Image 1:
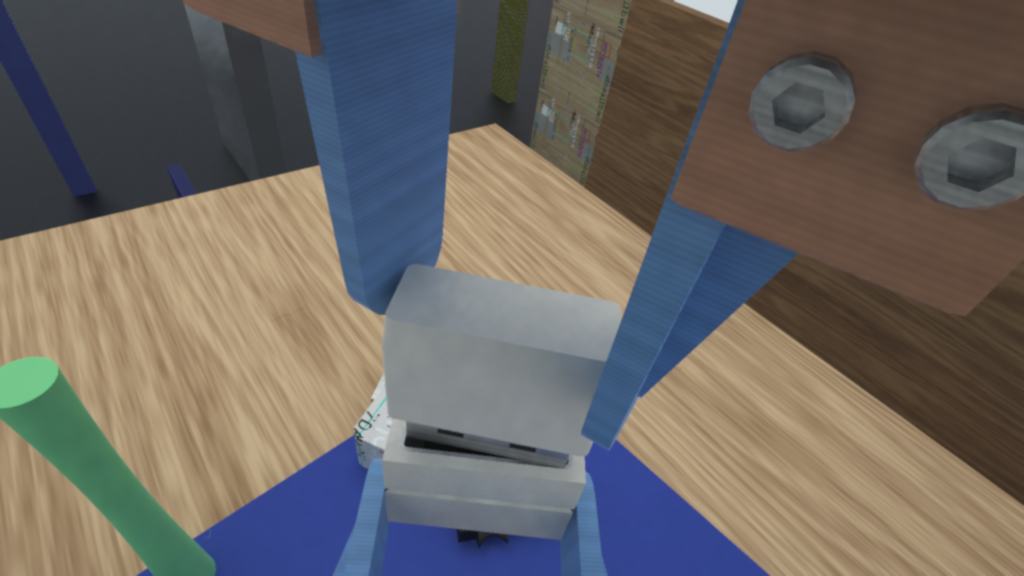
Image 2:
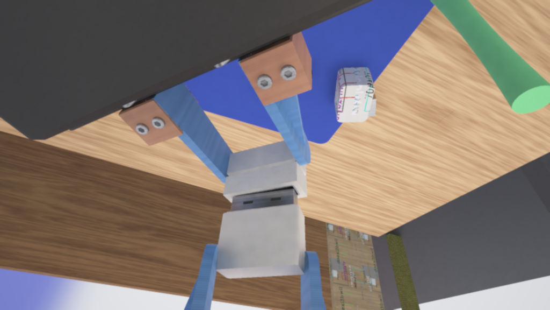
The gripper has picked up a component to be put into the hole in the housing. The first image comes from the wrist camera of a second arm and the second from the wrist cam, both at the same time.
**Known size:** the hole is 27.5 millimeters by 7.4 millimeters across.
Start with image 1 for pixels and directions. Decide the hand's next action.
Twist the component 6° counterclockwise, as seen from its rear end. Then push it straight in.

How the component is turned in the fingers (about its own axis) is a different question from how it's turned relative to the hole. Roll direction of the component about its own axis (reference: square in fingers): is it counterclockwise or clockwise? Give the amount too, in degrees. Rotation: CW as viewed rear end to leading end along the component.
Counterclockwise, 23°

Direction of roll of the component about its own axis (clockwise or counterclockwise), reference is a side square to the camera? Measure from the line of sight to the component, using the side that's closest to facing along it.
Clockwise
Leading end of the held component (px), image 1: (488, 435)
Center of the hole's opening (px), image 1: (488, 436)
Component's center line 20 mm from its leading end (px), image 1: (499, 361)
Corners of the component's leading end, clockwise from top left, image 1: (417, 403), (567, 434), (564, 469), (405, 436)
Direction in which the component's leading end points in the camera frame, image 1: [-0.11, 0.73, 0.68]
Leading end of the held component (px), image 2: (264, 196)
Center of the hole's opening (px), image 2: (264, 195)
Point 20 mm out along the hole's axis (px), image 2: (261, 242)
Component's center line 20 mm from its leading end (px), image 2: (261, 242)
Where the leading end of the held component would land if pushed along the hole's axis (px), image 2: (264, 195)
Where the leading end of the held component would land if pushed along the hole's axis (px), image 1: (488, 436)

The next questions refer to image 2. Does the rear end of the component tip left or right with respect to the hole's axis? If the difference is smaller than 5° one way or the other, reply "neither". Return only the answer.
neither
